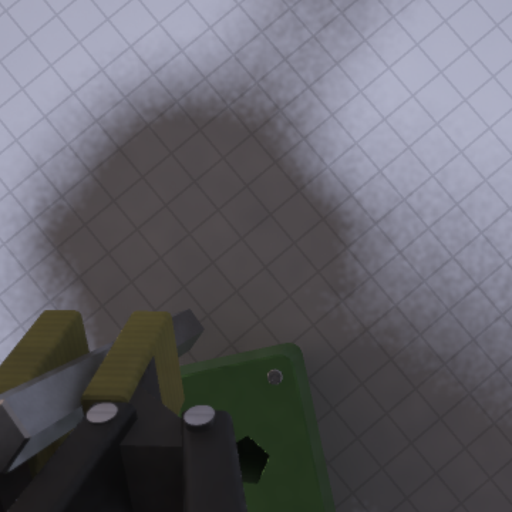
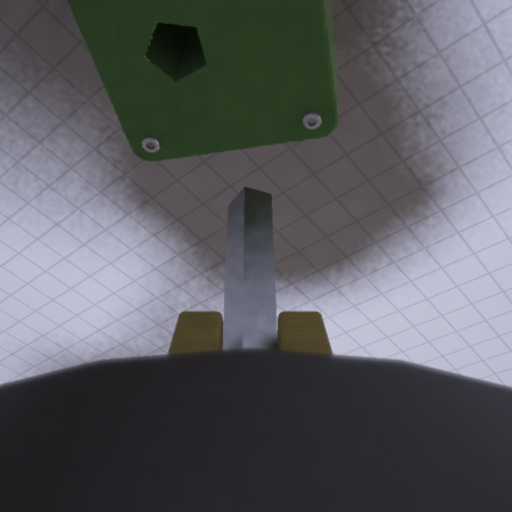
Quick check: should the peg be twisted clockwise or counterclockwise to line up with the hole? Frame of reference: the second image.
counterclockwise

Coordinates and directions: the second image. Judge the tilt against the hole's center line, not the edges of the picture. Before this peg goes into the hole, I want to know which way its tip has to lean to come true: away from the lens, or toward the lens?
Toward the lens

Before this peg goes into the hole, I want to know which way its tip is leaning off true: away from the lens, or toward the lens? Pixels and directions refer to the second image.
Away from the lens

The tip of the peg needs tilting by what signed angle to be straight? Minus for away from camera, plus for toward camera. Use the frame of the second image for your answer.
+6°

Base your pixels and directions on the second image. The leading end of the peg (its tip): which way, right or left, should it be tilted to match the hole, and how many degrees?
Right, 3°

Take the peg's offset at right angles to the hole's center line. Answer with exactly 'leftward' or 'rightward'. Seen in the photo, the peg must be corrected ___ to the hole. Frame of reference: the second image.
leftward

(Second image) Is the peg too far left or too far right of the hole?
right

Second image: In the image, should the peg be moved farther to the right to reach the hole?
No

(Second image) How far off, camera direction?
30.7 mm too far from the camera.

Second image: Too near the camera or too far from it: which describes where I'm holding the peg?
Too far from it.

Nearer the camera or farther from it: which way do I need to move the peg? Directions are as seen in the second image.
Nearer the camera.
